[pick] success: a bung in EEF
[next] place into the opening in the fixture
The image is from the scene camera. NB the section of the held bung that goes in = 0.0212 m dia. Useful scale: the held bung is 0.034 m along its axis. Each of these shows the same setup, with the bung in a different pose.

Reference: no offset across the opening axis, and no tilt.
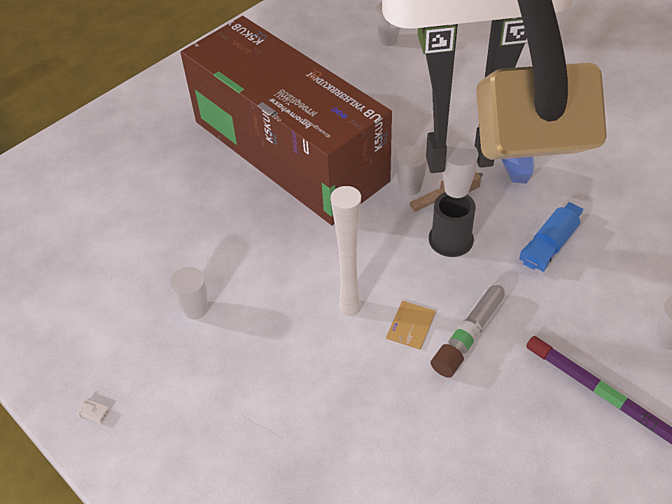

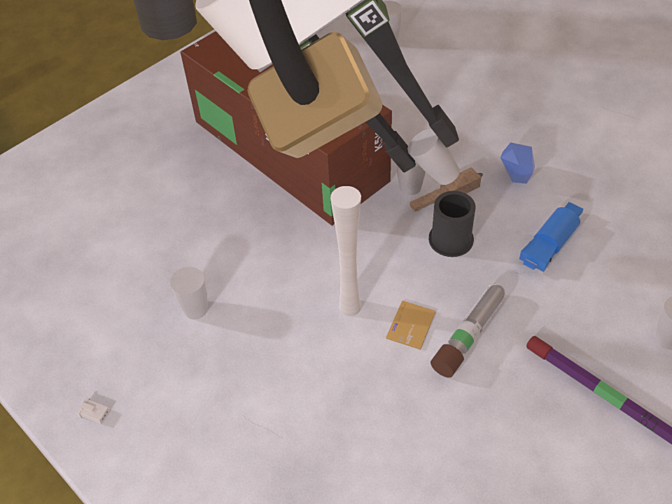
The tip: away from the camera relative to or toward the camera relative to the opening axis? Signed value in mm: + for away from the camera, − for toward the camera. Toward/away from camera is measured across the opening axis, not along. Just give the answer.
-2.1
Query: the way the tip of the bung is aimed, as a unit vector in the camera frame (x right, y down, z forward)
[0.58, 0.56, 0.59]

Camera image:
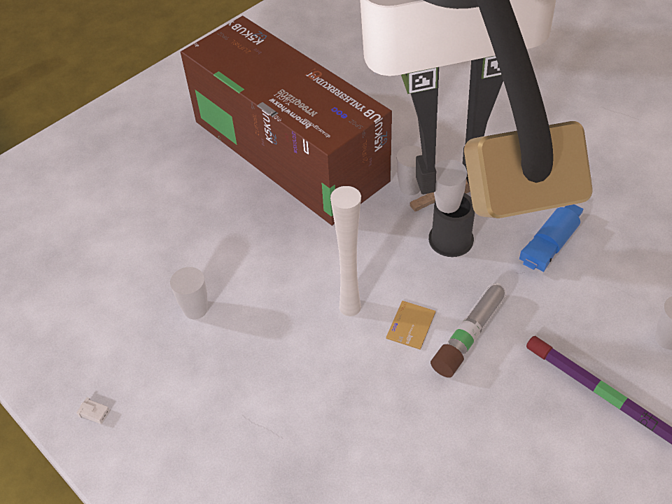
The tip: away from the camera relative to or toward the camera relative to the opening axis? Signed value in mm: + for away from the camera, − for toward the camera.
0.7
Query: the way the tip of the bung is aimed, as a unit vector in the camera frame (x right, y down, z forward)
[0.08, 0.55, 0.83]

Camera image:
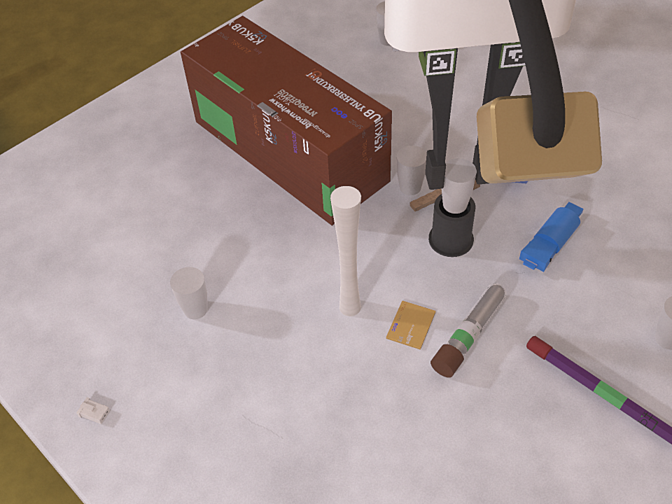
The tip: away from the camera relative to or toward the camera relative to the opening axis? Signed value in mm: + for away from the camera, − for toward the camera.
0.0
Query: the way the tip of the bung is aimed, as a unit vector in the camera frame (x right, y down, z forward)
[0.03, 0.62, 0.78]

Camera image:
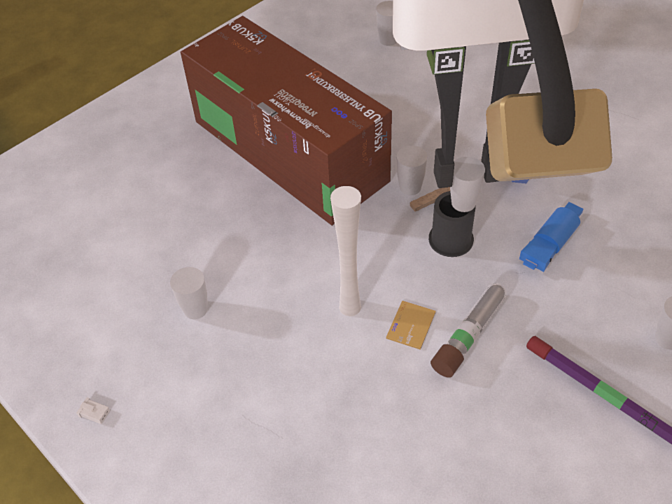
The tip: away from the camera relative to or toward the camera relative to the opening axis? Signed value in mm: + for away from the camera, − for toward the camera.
1.7
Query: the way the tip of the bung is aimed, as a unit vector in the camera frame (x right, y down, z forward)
[0.04, 0.62, 0.78]

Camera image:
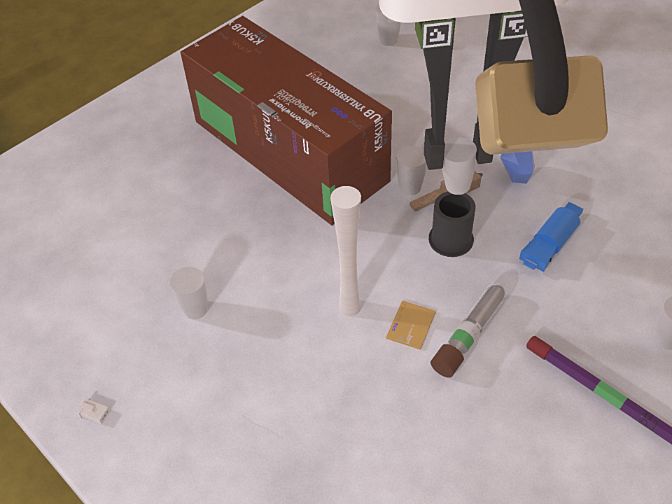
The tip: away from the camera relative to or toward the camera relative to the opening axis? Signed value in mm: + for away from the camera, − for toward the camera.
-1.9
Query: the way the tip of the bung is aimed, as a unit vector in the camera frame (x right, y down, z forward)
[0.11, 0.62, 0.78]

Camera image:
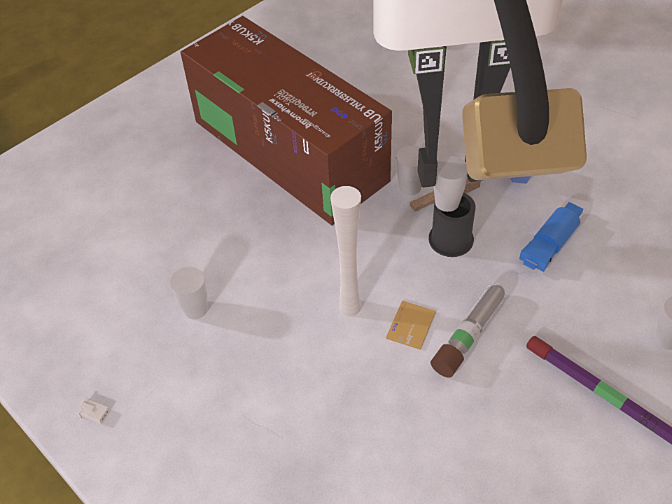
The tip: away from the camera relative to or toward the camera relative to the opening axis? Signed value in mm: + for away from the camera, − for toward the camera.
1.5
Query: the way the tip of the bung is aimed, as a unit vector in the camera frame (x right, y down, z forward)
[0.02, 0.65, 0.76]
